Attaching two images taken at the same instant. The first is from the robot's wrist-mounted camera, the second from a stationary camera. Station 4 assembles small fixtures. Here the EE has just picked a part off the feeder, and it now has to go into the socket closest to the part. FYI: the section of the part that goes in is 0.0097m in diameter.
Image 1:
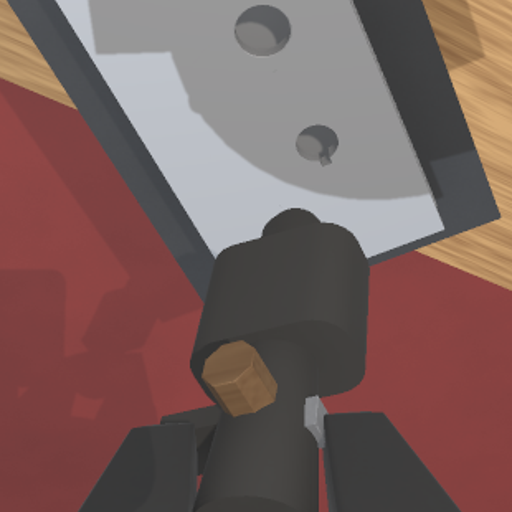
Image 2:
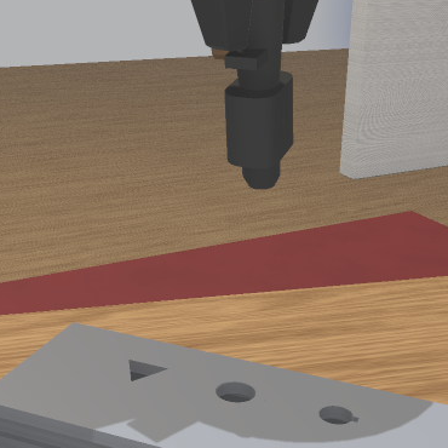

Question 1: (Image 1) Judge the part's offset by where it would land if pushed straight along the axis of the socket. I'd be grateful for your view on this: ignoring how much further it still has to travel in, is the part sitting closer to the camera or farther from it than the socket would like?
farther

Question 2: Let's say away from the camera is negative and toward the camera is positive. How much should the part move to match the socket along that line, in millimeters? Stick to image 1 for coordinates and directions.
+3.1 mm

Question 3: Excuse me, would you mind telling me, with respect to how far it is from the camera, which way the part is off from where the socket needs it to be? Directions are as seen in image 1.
Too far from the camera

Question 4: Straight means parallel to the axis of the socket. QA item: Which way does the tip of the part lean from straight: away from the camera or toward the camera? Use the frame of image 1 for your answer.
The tip leans 2° toward the camera.

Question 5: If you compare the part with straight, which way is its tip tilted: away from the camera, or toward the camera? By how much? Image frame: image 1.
Toward the camera, 2 degrees

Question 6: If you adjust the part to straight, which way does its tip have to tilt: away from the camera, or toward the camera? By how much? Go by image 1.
Away from the camera, 2 degrees

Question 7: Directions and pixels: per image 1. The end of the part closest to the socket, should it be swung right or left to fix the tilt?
It should be swung left.

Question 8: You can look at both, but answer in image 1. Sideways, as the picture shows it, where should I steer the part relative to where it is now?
Further left
